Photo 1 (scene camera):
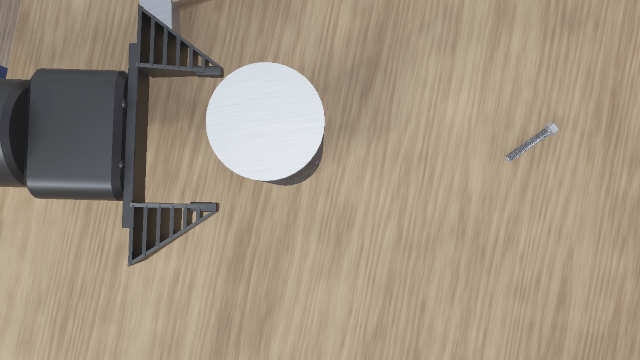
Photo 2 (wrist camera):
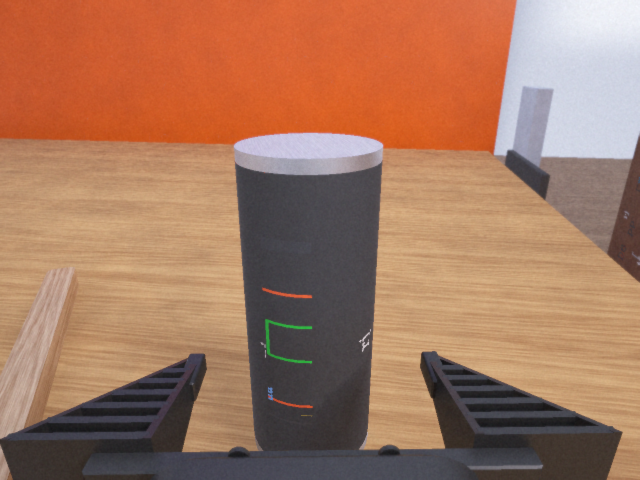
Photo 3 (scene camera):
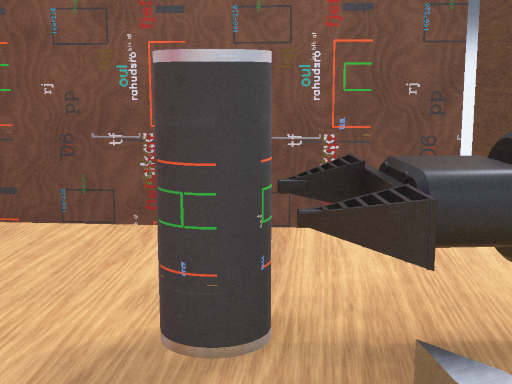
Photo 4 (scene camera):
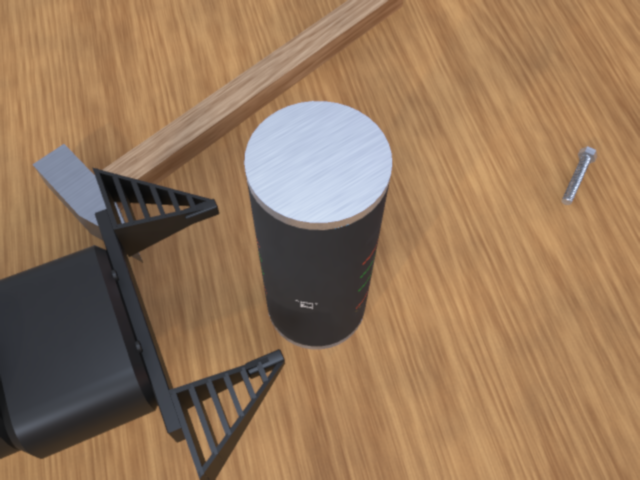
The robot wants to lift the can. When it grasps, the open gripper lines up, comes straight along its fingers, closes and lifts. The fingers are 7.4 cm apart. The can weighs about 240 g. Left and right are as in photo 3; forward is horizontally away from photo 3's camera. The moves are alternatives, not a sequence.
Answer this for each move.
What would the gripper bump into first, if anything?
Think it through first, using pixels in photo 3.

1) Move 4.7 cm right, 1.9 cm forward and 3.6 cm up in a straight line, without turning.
Path of the gripper's tip: [286, 200] to [380, 120]
Height above the table: 6.6 cm to 10.2 cm
Nothing is in the way.
Answer: Nothing

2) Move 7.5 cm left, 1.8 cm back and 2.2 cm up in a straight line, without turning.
Path of the gripper's tip: [286, 200] to [117, 159]
Height above the table: 6.6 cm to 8.7 cm
After 5.8 cm, the body of the gripper hits the can at [269, 148].
Answer: The can

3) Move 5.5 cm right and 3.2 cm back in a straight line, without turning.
Path of the gripper's tip: [286, 200] to [420, 214]
Height above the table: 6.6 cm to 6.6 cm
Nothing is in the way.
Answer: Nothing
